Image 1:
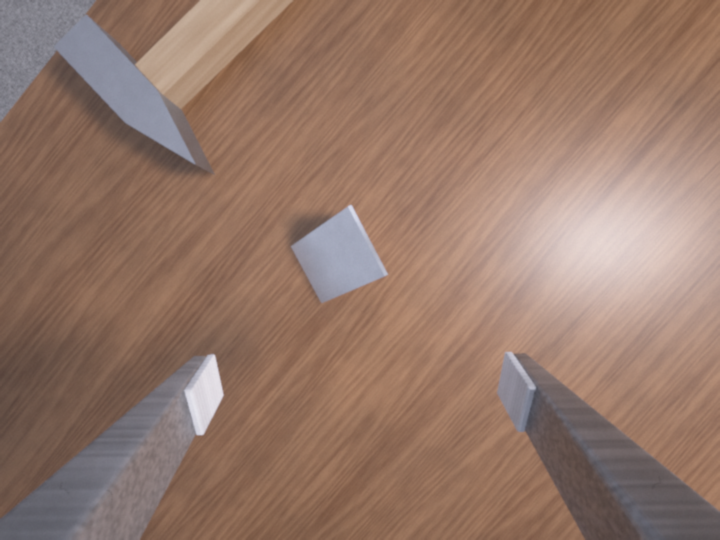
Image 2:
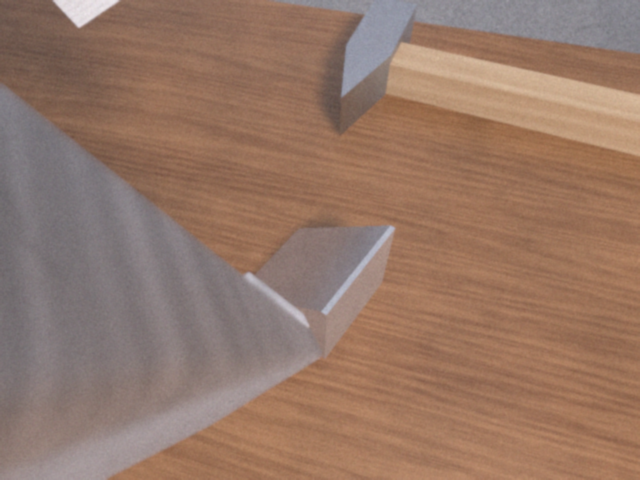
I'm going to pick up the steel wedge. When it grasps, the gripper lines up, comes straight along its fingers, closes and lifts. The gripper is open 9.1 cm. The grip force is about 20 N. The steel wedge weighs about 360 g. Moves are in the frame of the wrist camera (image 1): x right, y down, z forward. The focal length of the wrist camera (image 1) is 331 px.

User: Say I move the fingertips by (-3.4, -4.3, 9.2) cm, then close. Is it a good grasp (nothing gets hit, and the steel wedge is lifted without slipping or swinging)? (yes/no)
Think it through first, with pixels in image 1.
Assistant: Open fingertips: (228, 255) and (379, 254)
Their height above the table: 2.3 cm
Way in: a finger hits the steel wedge at (384, 275).
Answer: no

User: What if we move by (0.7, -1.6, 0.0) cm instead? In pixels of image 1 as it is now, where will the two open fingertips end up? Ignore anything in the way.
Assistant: (240, 324) and (521, 322)

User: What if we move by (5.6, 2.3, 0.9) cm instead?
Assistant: (389, 431) and (647, 429)

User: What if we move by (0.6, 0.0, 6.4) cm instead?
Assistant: (283, 335) and (458, 334)

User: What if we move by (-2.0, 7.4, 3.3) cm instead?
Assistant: (205, 525) and (419, 523)
